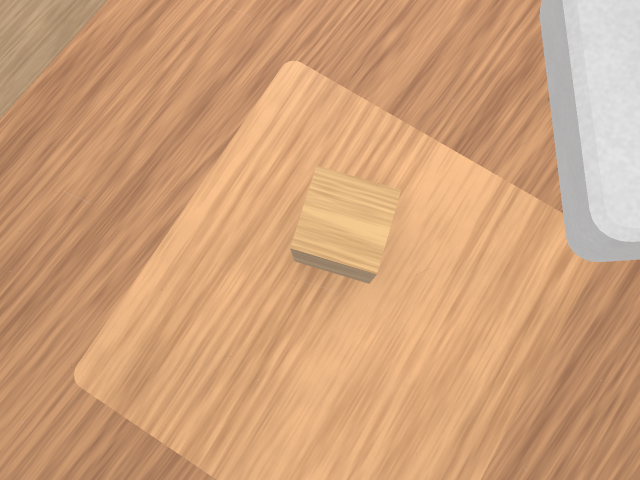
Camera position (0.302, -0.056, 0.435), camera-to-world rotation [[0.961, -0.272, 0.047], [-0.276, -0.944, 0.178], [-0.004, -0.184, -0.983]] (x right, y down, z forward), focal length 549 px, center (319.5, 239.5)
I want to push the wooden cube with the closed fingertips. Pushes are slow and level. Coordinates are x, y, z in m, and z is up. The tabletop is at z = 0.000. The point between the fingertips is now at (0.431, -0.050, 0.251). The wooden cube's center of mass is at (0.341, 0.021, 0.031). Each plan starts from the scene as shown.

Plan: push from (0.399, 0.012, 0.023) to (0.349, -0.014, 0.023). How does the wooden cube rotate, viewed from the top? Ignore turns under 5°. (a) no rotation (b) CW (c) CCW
b

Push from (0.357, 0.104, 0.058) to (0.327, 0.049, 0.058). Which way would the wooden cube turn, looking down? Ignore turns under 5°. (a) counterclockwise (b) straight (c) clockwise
a
